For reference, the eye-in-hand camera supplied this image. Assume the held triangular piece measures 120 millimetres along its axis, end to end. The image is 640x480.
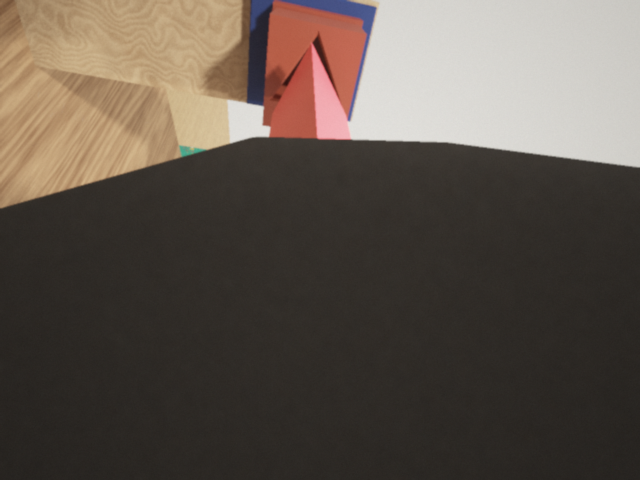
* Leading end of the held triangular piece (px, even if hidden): x=310, y=91
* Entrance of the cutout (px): x=310, y=83
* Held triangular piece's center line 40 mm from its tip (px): x=311, y=131
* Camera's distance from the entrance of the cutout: 17.7 cm
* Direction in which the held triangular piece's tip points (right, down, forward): [-0.03, -0.68, 0.73]
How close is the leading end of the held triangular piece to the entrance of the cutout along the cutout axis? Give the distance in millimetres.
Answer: Unclear from nearly end-on: about 9 to 28 mm. A side view would help.
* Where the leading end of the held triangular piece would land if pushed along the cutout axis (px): x=310, y=83
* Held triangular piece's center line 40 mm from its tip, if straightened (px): x=309, y=123
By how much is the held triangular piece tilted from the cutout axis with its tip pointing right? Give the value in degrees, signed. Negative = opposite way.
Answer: -1
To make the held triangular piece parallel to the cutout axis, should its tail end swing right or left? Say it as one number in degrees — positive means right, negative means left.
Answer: -1
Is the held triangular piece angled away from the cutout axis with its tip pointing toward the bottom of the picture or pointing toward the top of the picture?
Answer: Up
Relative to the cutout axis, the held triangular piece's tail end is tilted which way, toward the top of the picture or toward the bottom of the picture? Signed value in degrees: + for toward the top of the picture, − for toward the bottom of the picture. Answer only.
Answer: -5
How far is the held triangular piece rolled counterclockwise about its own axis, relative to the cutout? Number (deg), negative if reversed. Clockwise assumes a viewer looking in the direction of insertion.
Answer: +8
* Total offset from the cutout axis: 0.0 mm
